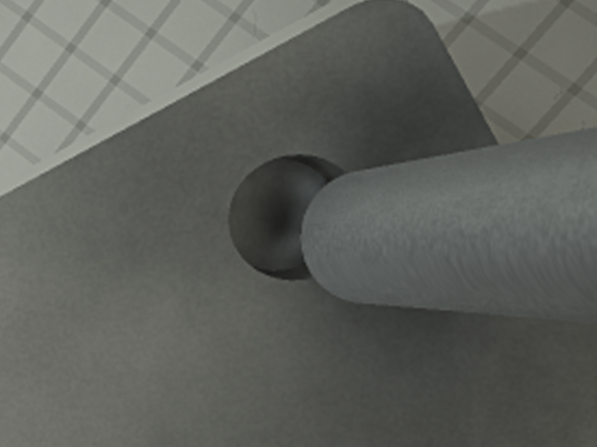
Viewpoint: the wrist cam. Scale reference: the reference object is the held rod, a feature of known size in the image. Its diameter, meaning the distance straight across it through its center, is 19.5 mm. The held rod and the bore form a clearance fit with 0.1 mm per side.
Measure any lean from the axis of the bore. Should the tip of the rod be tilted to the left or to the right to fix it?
The tip should be tilted to the right.
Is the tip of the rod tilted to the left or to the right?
The tip is tilted to the left.
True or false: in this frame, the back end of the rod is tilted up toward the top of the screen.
True
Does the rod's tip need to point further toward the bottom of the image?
No
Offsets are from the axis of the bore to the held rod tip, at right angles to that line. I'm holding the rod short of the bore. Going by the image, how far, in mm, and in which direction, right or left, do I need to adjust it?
8.5 mm, left
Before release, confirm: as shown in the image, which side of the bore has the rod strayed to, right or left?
Right
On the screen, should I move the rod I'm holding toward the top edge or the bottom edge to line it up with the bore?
top
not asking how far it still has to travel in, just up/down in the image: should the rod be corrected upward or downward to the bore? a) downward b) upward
b
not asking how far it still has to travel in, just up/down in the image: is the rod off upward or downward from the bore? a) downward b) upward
a
